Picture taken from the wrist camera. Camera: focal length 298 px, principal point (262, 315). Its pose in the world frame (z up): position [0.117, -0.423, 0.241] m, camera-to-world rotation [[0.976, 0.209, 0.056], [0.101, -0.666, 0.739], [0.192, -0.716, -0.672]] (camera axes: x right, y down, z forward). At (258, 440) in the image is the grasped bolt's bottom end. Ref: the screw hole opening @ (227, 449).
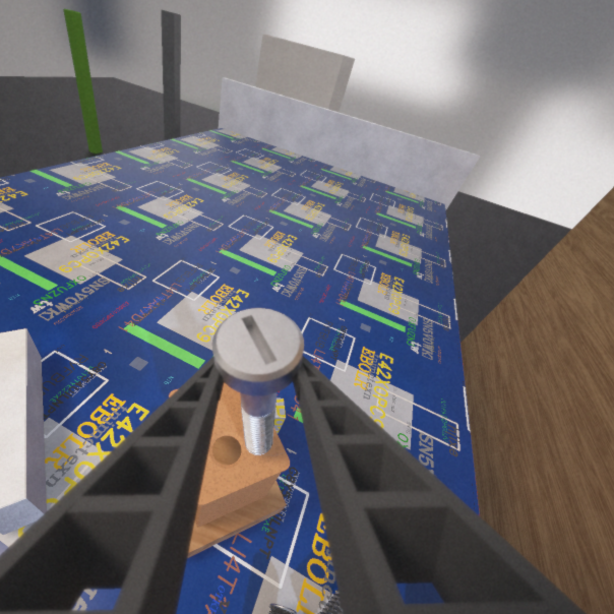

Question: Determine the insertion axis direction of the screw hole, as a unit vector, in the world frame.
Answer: [0.00, 0.00, -1.00]
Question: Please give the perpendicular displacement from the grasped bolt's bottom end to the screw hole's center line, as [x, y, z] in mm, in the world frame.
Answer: [-16.1, -4.0, 0.0]
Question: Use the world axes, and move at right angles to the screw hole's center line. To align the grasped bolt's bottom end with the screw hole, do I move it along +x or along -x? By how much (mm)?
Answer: -x, 16.1 mm
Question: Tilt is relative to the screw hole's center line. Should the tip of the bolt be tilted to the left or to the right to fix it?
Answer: The tip should be tilted to the left.
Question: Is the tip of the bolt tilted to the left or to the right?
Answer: The tip is tilted to the right.
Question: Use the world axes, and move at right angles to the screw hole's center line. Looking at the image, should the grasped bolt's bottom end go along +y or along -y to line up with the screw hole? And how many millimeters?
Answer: -y, 4.0 mm
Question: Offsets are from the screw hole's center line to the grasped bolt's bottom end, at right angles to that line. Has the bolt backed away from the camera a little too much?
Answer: Yes
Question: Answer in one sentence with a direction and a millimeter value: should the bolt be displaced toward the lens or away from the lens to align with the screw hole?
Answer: It should be displaced 6.9 mm toward the lens.
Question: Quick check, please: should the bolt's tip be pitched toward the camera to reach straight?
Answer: Yes
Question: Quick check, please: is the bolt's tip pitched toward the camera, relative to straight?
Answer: No
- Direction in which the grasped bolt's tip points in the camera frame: [-0.01, 0.68, 0.74]
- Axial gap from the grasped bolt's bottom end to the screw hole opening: 8.9 mm
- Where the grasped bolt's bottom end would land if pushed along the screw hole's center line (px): (255, 447)
